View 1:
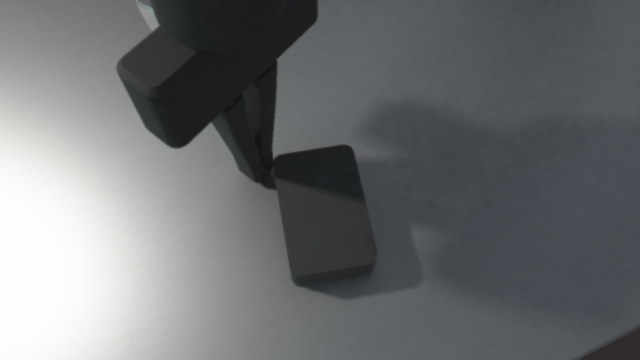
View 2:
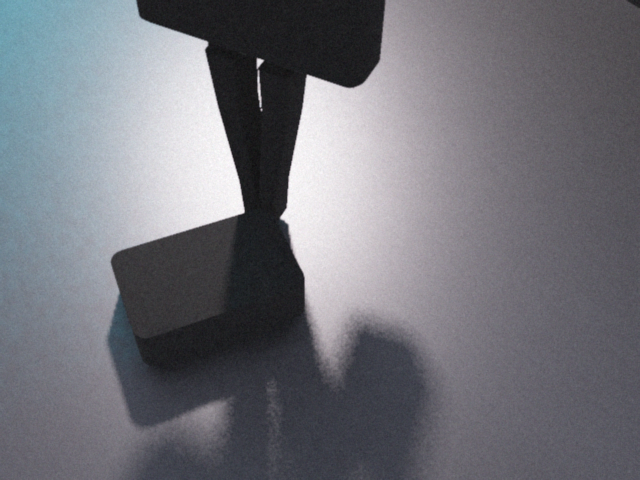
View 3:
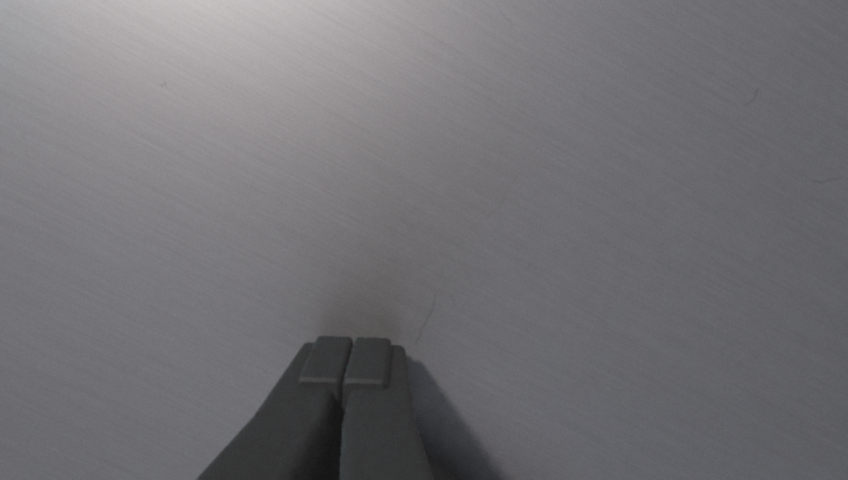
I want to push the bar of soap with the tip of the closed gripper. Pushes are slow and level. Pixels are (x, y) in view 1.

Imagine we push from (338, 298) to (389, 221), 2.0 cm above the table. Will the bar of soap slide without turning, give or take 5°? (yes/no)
no
